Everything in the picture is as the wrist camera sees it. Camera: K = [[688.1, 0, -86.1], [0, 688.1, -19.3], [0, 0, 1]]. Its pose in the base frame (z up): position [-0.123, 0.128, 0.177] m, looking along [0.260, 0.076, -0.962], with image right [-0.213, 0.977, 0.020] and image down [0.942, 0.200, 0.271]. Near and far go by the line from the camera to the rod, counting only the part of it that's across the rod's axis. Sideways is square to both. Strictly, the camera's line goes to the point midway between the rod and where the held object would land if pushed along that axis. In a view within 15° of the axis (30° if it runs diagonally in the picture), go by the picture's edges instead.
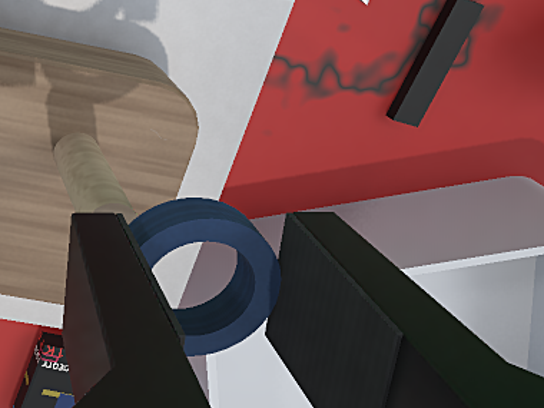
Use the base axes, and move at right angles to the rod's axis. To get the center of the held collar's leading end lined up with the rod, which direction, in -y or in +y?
-y
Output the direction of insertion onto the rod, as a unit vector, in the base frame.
[0.00, 0.00, -1.00]
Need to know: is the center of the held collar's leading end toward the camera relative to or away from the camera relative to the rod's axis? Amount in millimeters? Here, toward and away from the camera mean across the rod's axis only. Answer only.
toward, 0.4 mm
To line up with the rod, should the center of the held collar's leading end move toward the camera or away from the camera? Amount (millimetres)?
away, 0.4 mm
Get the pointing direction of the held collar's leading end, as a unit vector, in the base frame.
[0.00, 0.00, -1.00]
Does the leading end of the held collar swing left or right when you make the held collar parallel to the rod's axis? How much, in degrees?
0 degrees
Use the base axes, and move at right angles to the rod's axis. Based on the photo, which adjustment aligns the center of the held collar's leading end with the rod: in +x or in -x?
+x
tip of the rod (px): [111, 227]
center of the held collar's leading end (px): [184, 264]
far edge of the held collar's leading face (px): [213, 319]
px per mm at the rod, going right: 6.5
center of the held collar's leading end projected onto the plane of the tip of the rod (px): [149, 206]
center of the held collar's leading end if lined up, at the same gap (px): [140, 287]
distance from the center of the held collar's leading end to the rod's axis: 6.6 mm
